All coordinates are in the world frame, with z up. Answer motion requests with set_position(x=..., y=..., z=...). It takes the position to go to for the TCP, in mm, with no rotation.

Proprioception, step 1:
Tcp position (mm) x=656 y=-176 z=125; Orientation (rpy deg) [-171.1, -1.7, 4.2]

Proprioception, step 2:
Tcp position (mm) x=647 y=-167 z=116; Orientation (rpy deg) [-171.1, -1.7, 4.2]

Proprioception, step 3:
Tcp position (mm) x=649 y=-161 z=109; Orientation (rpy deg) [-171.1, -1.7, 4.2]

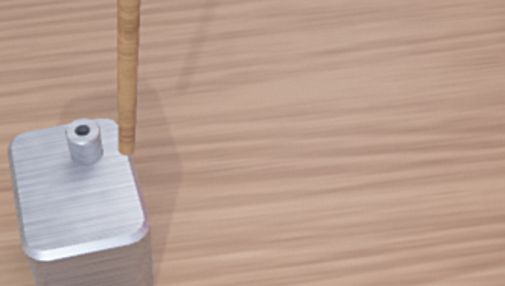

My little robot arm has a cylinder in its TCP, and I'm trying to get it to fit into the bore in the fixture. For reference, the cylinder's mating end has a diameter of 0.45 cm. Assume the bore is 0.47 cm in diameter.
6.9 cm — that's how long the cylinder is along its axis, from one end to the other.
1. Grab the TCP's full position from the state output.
x=649 y=-161 z=109
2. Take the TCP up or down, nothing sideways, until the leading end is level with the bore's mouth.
set_position(x=649, y=-161, z=100)
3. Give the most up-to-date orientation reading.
[-171.1, -1.7, 4.2]
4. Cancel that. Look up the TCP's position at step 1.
x=656 y=-176 z=125
